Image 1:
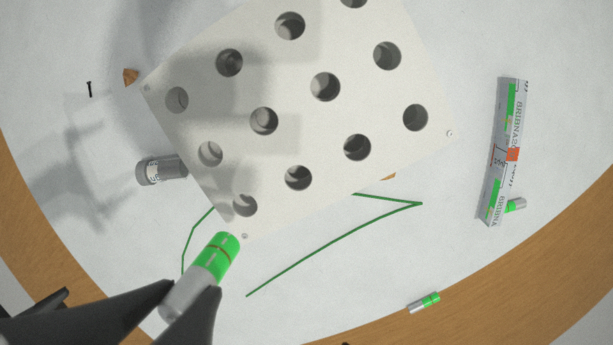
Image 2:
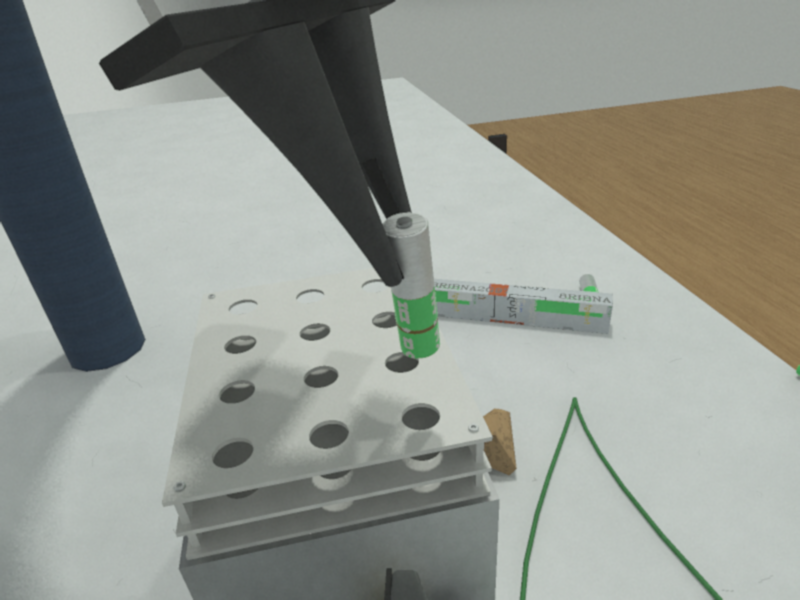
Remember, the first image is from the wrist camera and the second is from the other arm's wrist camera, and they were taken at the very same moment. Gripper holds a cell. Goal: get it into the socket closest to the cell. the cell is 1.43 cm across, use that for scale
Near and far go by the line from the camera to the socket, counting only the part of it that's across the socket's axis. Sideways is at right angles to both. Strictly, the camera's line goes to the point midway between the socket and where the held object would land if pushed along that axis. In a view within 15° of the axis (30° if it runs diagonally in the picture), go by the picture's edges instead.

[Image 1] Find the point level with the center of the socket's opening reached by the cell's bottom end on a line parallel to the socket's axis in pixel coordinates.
(242, 208)
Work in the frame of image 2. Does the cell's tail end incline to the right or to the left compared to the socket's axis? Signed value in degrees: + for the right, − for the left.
-3
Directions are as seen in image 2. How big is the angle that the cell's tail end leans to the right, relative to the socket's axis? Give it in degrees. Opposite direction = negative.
-3
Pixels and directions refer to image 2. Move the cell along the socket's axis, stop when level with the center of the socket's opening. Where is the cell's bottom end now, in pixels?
(424, 419)
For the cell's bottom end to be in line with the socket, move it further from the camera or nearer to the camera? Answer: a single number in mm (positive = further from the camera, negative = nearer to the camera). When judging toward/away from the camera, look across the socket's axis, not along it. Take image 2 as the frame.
1.9
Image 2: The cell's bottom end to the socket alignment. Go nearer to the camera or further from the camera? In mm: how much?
Further, 1.9 mm
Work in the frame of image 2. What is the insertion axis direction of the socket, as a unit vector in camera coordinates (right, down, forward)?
[0.07, 0.84, 0.54]
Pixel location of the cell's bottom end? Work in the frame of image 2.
(420, 345)
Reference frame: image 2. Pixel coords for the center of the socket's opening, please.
(420, 416)
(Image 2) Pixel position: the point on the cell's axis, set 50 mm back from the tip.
(404, 224)
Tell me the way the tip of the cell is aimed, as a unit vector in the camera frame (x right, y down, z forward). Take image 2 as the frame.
[0.12, 0.76, 0.64]
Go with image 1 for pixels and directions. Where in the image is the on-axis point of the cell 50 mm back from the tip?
(173, 319)
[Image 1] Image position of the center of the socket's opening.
(244, 205)
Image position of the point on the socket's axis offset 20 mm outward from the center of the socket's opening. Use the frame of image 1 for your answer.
(236, 223)
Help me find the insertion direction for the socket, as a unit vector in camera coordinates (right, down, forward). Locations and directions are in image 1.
[0.02, -0.36, 0.93]
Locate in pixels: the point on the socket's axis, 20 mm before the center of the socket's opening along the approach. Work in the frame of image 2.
(418, 376)
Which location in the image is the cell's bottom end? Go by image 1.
(226, 243)
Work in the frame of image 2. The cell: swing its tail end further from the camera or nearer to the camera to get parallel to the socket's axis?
Further
